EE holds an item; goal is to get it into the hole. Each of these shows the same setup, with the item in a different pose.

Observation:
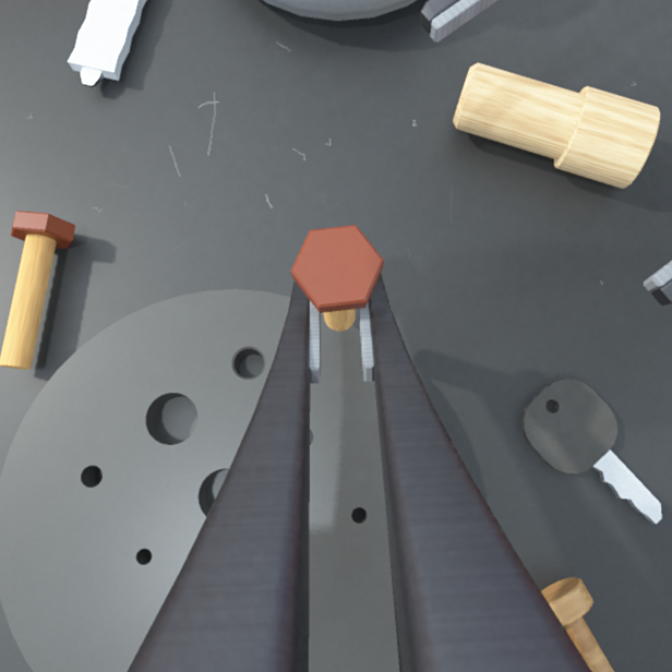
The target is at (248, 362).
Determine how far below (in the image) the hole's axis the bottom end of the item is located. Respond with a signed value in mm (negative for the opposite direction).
-10

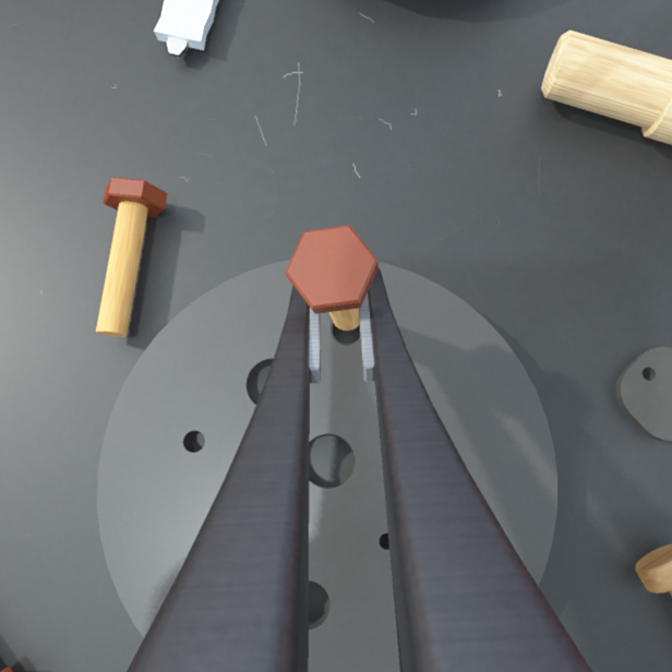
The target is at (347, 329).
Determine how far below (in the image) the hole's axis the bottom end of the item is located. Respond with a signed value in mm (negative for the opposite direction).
-1

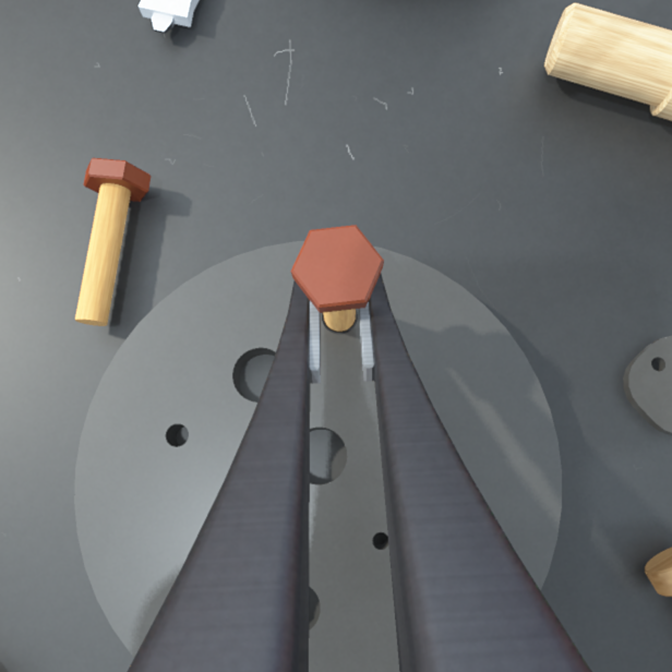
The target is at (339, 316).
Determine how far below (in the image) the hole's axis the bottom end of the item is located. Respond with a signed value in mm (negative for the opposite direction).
0
